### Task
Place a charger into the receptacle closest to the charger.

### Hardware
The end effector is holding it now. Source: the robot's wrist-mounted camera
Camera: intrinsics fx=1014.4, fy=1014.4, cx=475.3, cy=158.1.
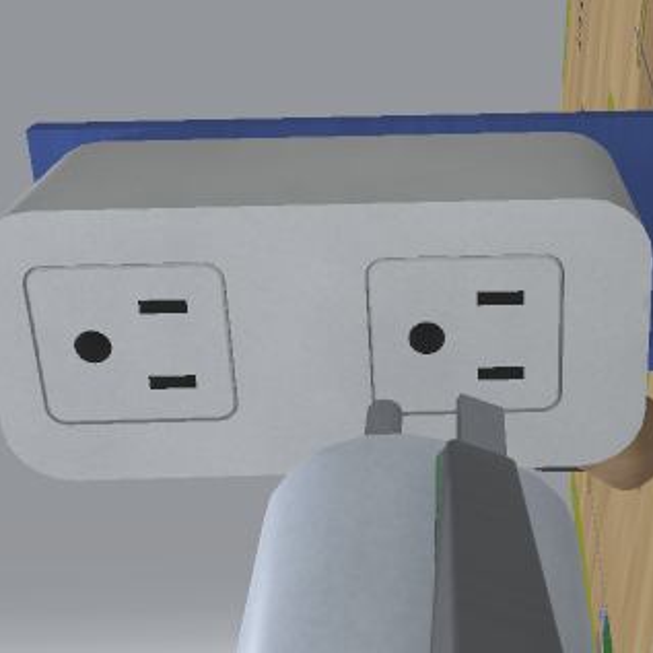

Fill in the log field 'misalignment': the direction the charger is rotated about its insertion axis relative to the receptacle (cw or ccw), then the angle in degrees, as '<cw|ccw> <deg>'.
cw 25
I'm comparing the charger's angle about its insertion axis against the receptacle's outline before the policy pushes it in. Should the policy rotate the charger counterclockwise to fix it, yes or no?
Yes.
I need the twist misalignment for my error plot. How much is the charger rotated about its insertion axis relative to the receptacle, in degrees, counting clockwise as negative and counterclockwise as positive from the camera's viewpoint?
-25°
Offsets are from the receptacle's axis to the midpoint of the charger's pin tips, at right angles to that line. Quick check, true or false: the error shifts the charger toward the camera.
False
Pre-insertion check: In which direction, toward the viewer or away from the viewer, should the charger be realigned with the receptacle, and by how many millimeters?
Toward the viewer, 3.7 mm
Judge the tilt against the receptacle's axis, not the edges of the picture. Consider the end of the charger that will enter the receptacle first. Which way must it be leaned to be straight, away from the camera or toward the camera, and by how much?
Away from the camera, 8°
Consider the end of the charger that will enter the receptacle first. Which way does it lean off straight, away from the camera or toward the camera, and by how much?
Toward the camera, 8°
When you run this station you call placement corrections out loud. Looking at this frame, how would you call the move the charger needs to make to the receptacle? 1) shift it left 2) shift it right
2
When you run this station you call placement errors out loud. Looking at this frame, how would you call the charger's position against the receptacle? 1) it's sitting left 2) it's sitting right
1
